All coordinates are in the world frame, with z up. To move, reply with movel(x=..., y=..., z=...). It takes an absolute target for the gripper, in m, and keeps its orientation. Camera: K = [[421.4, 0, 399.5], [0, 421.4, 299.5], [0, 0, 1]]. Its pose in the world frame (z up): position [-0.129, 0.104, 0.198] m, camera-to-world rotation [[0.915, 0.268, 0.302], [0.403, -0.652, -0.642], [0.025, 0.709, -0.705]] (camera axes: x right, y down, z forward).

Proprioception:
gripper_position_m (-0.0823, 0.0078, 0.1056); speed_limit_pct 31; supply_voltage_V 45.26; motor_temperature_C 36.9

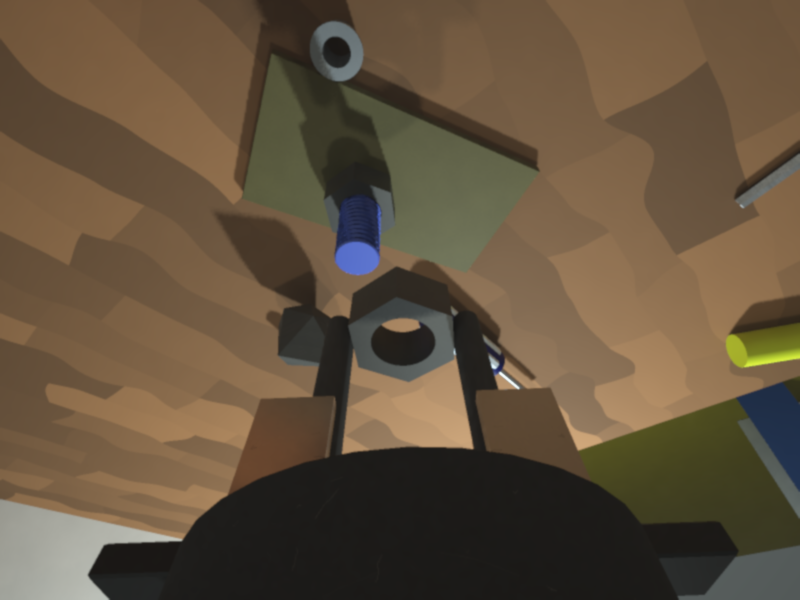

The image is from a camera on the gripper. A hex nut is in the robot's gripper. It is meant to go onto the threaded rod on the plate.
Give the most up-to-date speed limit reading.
31%
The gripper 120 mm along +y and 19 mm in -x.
movel(x=-0.1013, y=0.1278, z=0.1056)
